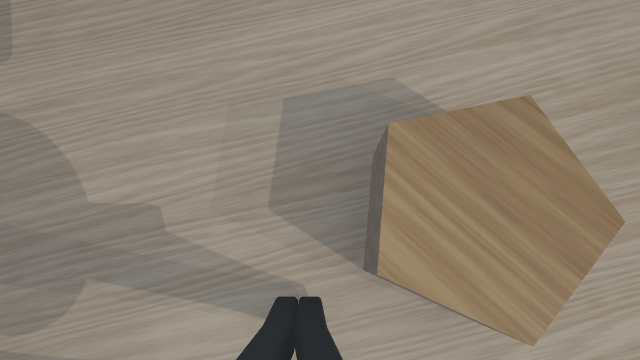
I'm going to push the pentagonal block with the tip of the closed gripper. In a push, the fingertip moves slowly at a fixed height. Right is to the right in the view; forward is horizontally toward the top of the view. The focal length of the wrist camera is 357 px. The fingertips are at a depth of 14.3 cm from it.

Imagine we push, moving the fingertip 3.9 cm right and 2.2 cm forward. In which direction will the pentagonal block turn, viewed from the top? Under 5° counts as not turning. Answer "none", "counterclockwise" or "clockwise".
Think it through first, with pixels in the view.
The push goes from (298, 311) to (392, 254).
In the view, it goes mostly right.
The center of mass is at (466, 214). Projected to the push's height, it's at (452, 218).
The push's line passes through the center of mass.
Pushing right, through the center of mass, slides it with almost no turn.
Answer: none
